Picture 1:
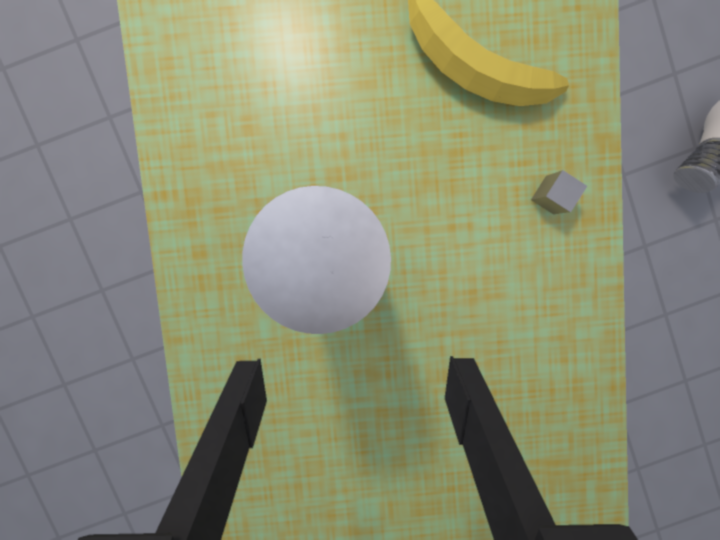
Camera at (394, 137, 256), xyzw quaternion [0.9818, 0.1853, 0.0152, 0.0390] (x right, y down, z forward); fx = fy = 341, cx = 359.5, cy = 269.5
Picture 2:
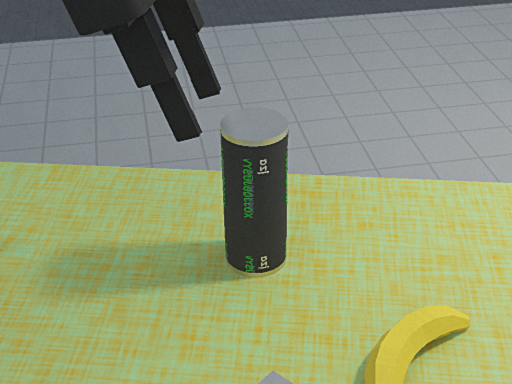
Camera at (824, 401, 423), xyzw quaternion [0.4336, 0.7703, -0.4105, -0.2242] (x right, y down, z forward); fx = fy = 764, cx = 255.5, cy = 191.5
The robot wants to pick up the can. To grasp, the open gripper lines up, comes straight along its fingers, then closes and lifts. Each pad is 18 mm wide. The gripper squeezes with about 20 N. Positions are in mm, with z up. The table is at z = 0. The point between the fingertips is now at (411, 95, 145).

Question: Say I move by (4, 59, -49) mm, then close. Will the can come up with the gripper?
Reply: No.

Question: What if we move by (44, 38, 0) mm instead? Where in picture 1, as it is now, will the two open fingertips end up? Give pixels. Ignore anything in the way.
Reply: (428, 322) and (610, 320)

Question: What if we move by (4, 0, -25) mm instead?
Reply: (290, 358) and (440, 357)

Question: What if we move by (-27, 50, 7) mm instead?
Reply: (230, 205) and (435, 204)

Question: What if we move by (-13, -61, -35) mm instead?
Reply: (211, 461) and (347, 459)
